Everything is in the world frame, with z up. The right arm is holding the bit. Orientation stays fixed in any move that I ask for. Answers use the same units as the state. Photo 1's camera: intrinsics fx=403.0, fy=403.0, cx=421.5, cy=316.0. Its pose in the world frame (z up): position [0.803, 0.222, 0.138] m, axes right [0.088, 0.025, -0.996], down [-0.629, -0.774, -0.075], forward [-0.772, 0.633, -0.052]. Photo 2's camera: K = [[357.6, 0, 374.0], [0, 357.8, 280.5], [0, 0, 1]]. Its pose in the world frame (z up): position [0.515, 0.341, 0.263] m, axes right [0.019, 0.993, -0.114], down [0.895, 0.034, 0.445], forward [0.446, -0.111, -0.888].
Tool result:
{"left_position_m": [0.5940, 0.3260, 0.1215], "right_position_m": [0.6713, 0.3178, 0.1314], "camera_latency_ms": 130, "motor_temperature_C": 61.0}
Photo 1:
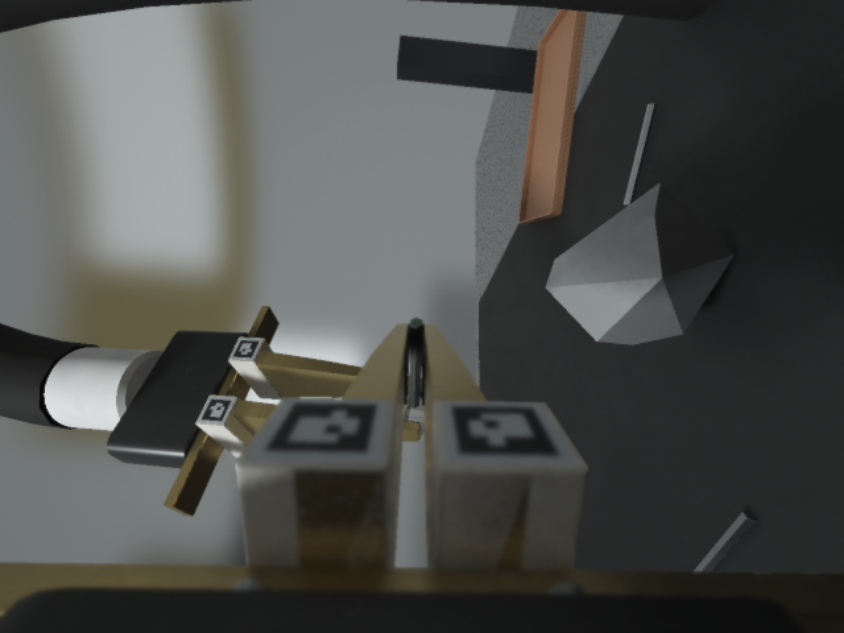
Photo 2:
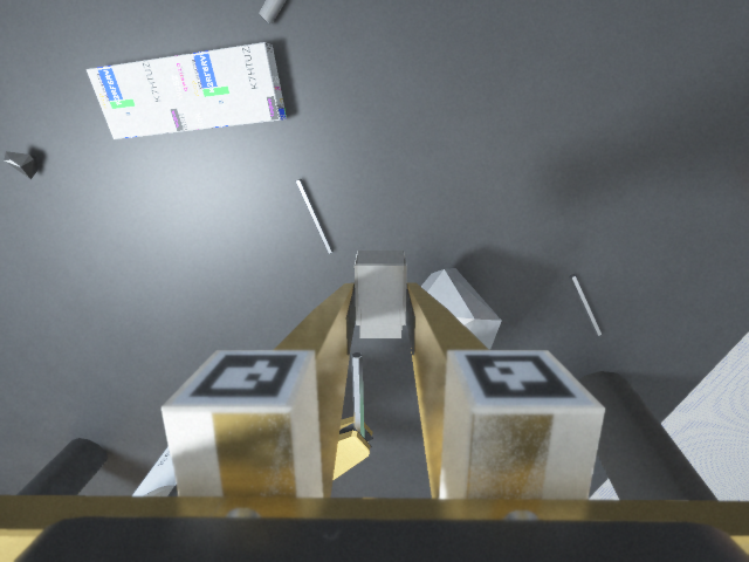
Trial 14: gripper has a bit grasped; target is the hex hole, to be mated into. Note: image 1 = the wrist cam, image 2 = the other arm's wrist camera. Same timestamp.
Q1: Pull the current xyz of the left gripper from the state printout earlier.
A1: [0.5940, 0.3260, 0.1215]
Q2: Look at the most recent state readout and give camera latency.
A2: 130 ms
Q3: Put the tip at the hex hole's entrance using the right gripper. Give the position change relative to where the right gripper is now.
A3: [-0.0110, 0.0109, -0.0063]
